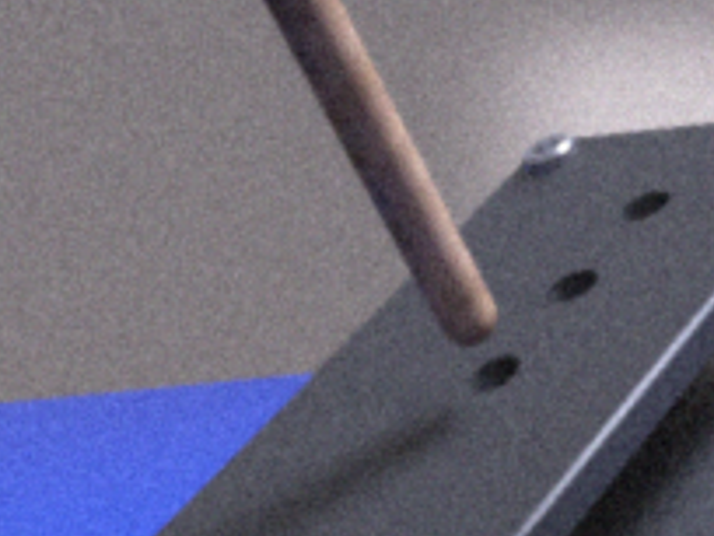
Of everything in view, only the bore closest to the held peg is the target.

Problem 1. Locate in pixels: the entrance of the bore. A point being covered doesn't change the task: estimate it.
(493, 374)
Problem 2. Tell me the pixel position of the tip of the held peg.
(479, 340)
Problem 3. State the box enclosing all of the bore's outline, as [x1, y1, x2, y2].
[466, 356, 519, 392]
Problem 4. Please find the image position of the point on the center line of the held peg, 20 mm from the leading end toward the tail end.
(383, 156)
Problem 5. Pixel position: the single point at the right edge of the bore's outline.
(519, 360)
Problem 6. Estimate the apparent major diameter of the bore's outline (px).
59
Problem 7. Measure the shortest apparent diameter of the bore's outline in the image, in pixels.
27
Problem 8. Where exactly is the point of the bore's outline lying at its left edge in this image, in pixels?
(467, 388)
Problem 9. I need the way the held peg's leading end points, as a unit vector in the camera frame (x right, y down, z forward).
[0.43, 0.72, 0.55]
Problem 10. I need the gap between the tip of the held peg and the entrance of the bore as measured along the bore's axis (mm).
5.8
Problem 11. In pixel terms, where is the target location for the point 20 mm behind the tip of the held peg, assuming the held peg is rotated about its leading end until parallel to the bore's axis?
(382, 156)
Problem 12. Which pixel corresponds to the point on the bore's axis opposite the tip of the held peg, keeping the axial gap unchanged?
(468, 327)
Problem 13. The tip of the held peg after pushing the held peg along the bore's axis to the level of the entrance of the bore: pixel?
(505, 387)
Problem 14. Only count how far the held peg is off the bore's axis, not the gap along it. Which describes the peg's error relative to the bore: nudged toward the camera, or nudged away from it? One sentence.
It's nudged toward the camera.
